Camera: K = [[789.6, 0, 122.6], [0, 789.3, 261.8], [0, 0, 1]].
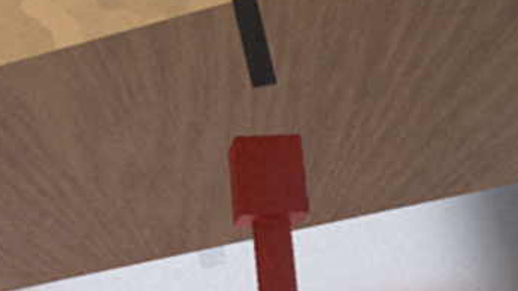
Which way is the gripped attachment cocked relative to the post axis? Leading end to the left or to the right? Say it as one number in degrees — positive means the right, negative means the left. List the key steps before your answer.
Leading end at (263, 142)
20 mm back along its center line: (273, 242)
If it were straight, that would be at (286, 242)
The difference has a component of 12.7 px to the left
At about 5.41 px/mm, that's 12.7 / 5.41 = 2.3 mm
Its rear end leans asin(2.3 / 20) = 7° that way, so its leading end points to the right
Answer: 7
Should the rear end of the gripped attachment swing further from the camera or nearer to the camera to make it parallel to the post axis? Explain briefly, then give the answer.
Leading end at (263, 142)
20 mm back along its center line: (273, 242)
If it were straight, that would be at (286, 242)
The difference has a component of 1.5 px nearer to the camera
At about 0.85 px/mm, that's 1.5 / 0.85 = 1.8 mm
Its rear end leans asin(1.8 / 20) = 5° that way, so its leading end points further from the camera
Answer: Further
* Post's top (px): (264, 85)
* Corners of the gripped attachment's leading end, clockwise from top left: (233, 135), (301, 132), (290, 150), (226, 152)
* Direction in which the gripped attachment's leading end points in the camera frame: [-0.05, -0.97, 0.23]
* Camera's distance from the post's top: 16.2 cm
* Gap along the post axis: 11.6 mm
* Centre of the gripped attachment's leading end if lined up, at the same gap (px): (277, 141)
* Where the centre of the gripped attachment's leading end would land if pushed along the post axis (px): (250, 87)
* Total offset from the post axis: 3.1 mm
